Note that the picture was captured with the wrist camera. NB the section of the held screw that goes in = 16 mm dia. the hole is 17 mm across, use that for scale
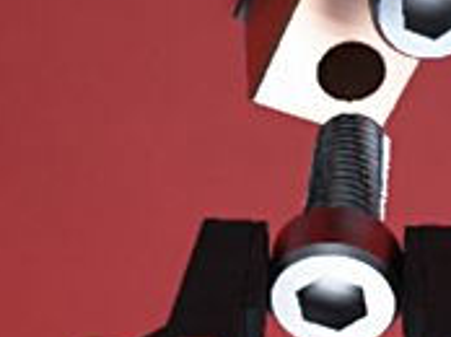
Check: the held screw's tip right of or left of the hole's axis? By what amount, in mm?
Left, 2 mm
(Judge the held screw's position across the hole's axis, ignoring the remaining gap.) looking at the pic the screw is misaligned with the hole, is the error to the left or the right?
to the left
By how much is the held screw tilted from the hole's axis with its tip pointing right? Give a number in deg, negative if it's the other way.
8
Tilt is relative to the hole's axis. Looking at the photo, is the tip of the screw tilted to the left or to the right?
To the right.
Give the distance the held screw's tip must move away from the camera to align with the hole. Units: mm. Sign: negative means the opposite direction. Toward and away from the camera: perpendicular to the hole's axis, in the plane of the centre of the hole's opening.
-1
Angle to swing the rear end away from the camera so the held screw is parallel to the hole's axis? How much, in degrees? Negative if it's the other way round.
6
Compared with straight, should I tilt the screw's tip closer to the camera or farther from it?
Closer to the camera.
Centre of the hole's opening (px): (351, 72)
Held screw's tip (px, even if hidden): (352, 140)
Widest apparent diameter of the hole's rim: 73 px
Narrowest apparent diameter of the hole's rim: 62 px
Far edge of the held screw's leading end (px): (356, 168)
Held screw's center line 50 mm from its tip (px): (334, 289)
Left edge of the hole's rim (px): (315, 78)
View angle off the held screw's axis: 32 deg
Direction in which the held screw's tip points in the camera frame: [0.03, -0.68, 0.73]
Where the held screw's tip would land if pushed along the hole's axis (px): (342, 77)
